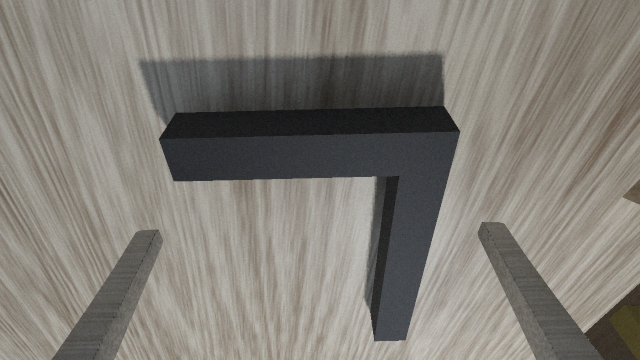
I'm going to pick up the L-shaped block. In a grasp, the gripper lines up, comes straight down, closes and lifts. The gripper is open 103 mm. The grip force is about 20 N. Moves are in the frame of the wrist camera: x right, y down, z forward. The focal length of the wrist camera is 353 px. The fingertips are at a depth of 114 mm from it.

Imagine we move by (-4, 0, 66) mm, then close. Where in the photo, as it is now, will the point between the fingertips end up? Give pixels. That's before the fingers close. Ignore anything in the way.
(312, 212)

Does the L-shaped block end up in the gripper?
No.

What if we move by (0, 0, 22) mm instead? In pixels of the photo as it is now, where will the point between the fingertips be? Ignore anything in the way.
(320, 223)
